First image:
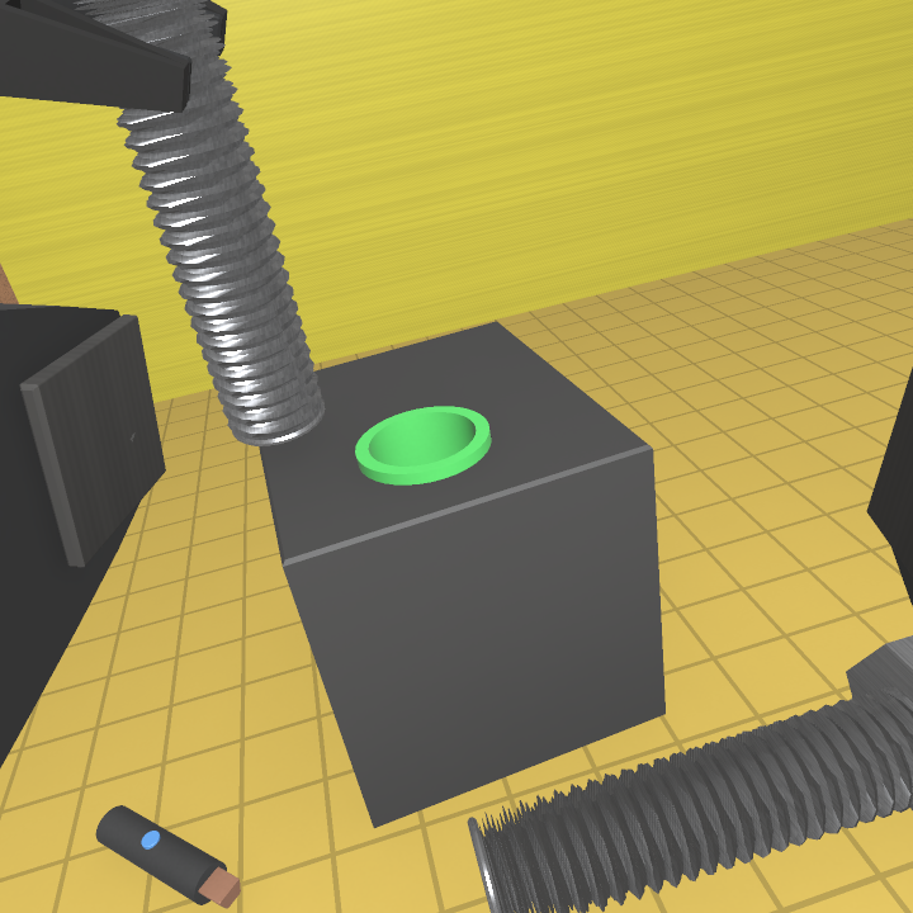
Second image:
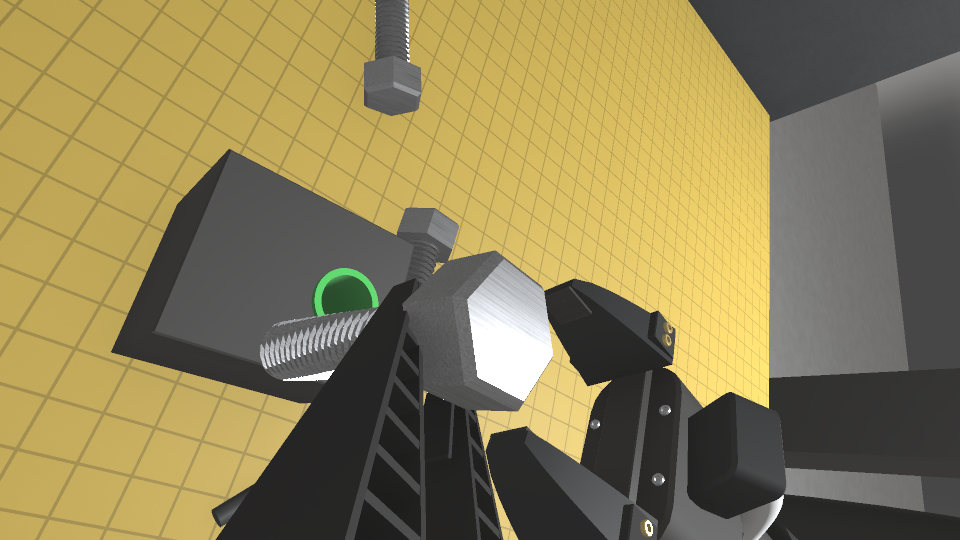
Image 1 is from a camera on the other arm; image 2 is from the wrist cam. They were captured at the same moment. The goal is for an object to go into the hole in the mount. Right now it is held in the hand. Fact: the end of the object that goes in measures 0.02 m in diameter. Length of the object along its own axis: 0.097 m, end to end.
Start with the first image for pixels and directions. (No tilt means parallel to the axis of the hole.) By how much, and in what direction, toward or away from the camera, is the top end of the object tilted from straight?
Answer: 7° toward the camera
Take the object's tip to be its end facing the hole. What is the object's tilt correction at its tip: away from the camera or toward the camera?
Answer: The tip needs 7° toward the camera.
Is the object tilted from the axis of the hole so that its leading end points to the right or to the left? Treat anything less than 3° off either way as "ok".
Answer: ok
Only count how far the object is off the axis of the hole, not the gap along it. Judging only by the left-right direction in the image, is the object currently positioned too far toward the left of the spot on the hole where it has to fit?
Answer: Yes
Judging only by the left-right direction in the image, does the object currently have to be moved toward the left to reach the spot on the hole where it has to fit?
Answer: No
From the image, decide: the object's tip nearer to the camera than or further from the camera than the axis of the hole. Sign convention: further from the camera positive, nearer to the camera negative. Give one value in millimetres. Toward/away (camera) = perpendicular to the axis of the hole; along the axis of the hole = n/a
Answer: 16.4
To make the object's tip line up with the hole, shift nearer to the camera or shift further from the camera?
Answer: Nearer
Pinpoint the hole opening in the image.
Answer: (422, 437)
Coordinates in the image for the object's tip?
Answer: (279, 420)
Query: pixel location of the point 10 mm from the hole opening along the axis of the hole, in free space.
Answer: (412, 391)
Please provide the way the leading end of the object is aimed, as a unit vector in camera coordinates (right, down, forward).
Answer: [0.13, 0.80, 0.59]
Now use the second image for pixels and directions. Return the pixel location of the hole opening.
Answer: (347, 302)
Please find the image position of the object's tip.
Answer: (286, 350)
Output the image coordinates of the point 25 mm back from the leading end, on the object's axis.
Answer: (328, 347)
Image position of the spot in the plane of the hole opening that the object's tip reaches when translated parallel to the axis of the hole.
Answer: (281, 351)
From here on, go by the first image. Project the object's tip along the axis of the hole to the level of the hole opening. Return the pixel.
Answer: (284, 436)
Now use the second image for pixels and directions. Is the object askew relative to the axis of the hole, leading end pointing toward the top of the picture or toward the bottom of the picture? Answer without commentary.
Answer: Up
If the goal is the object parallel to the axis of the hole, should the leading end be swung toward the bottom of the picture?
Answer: Yes
